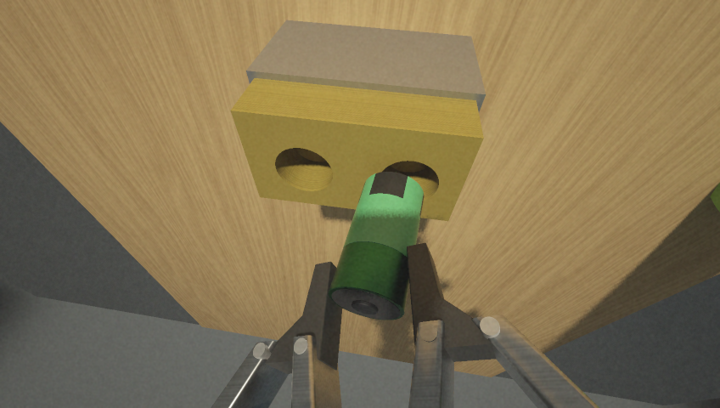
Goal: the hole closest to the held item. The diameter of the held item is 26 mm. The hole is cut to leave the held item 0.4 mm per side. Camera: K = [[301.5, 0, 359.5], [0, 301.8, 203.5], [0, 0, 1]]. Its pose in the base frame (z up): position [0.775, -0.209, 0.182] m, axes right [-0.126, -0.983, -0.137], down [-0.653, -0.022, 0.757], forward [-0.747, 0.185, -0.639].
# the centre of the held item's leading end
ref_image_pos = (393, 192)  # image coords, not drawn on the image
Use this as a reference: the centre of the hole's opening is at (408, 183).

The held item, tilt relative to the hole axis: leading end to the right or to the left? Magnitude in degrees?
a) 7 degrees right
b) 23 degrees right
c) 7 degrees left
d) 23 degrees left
a

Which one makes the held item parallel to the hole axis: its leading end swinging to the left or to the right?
Left

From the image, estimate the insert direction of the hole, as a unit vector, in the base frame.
[0.00, 0.00, -1.00]

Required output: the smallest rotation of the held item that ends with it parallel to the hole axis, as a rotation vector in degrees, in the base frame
[7, 2, 0]

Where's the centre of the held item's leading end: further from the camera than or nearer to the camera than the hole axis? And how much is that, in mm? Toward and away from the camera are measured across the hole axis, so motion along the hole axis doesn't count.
Nearer, 1.7 mm

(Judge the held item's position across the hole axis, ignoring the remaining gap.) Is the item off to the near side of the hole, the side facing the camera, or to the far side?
near

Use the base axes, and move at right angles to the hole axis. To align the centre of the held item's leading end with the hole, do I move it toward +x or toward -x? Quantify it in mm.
-x, 2.1 mm

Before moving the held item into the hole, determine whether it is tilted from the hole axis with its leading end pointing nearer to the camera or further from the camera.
Nearer

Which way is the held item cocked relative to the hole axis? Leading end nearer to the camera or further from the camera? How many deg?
Nearer, 2 degrees

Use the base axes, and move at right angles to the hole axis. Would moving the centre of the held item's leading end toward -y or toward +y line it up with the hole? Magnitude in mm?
-y, 6.0 mm

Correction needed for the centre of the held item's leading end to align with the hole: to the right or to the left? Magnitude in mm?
Right, 6.1 mm

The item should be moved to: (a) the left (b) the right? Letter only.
b

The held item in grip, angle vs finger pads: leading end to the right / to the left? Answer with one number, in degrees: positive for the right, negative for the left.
13

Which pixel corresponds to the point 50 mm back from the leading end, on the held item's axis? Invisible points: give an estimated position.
(365, 305)

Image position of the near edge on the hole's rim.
(410, 160)

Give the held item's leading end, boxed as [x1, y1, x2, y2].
[364, 171, 424, 211]

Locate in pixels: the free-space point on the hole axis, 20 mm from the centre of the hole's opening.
(406, 218)

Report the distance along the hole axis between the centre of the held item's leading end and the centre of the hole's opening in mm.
7.6 mm

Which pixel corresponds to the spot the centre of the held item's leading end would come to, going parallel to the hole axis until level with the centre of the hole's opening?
(394, 180)

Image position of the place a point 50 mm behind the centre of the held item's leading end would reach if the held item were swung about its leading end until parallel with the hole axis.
(383, 306)
